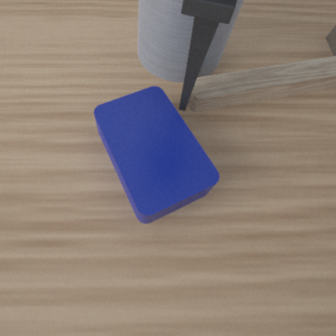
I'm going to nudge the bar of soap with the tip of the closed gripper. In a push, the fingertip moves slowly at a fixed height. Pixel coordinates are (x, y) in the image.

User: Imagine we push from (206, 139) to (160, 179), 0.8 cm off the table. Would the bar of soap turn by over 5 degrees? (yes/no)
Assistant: yes
